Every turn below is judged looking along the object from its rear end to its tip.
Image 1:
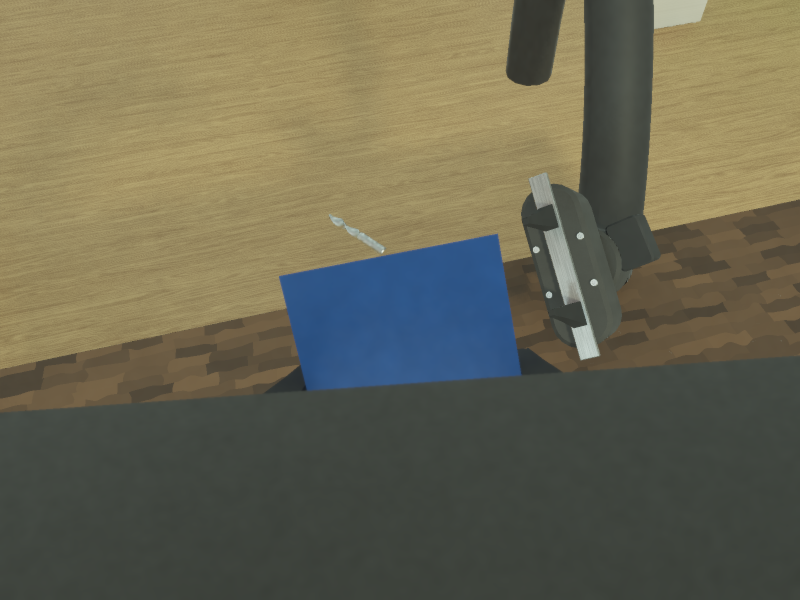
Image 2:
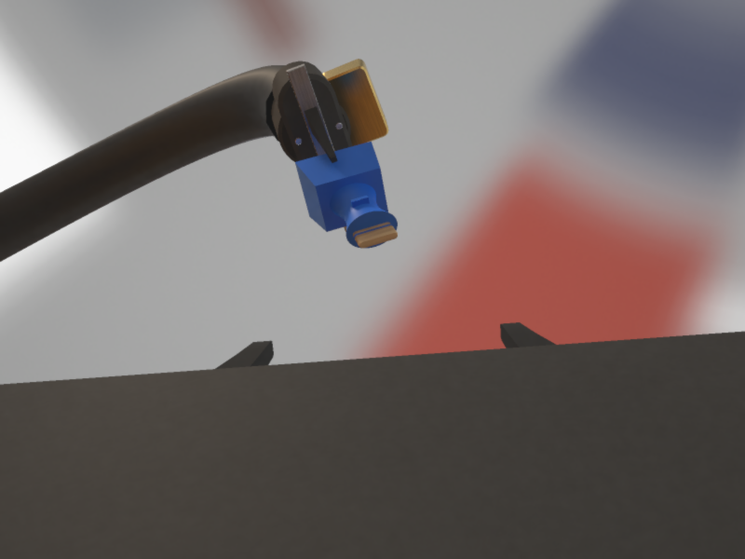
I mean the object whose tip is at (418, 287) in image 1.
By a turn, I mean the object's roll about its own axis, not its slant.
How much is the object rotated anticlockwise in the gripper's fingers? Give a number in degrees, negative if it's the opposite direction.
6
